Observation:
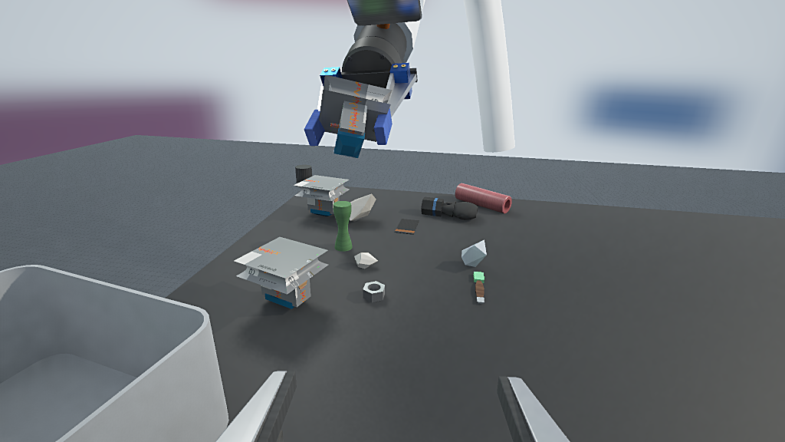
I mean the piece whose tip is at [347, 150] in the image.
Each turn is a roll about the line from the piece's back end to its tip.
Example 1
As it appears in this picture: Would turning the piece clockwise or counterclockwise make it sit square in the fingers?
Counterclockwise

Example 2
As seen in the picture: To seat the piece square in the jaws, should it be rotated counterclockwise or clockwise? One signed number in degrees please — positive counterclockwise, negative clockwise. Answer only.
25

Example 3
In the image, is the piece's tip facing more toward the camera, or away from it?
Toward

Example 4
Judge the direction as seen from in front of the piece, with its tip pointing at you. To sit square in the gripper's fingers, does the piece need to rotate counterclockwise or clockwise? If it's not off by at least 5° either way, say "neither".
Counterclockwise
